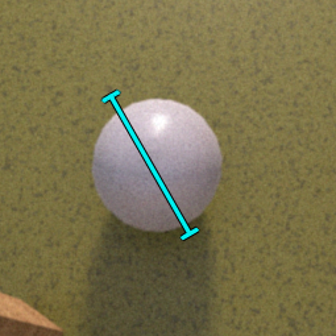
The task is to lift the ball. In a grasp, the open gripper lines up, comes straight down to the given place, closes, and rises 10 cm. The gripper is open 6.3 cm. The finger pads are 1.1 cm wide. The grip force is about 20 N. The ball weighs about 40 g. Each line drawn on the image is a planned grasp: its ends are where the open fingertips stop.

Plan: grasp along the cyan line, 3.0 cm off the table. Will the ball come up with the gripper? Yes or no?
Yes
